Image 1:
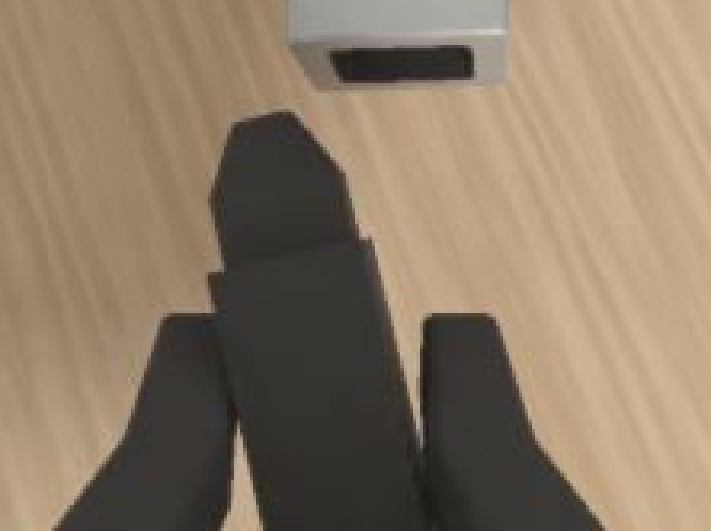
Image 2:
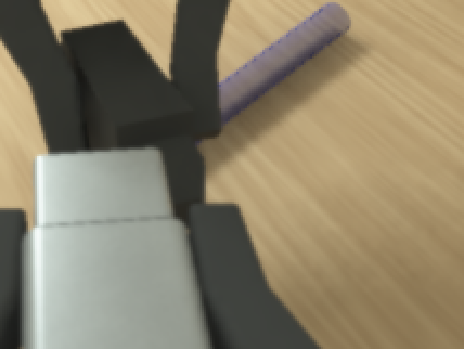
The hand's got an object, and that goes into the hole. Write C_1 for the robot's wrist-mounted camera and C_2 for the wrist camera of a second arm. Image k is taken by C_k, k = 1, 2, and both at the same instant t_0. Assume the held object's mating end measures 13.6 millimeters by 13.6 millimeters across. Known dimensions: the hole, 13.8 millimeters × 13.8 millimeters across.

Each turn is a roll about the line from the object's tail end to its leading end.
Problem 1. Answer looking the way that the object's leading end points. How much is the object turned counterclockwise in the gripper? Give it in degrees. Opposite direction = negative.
5
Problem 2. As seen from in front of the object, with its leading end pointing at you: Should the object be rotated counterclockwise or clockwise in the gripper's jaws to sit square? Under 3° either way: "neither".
Counterclockwise
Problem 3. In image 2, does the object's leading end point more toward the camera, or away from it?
Toward
